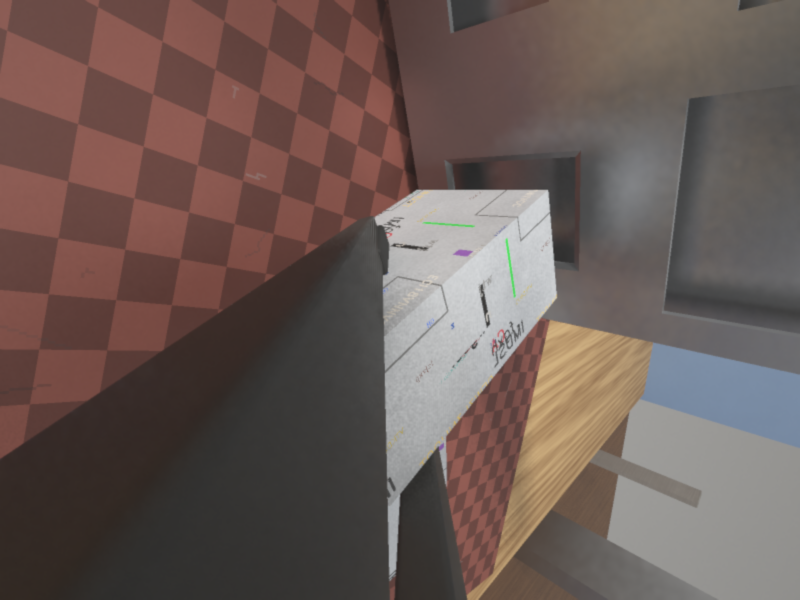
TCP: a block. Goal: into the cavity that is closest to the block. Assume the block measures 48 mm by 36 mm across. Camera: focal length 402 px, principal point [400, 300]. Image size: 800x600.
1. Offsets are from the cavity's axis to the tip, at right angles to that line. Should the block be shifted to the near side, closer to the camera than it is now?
No

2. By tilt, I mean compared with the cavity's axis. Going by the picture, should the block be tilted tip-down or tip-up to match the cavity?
tip-down

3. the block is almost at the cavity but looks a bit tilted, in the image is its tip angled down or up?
its tip is angled up.

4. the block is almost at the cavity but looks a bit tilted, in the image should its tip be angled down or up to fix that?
its tip should be angled down.

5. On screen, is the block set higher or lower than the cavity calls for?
lower

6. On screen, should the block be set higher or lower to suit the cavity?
higher

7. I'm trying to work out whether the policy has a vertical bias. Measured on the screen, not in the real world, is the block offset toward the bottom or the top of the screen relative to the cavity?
Bottom

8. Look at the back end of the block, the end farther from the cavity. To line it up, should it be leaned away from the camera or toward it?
Toward it
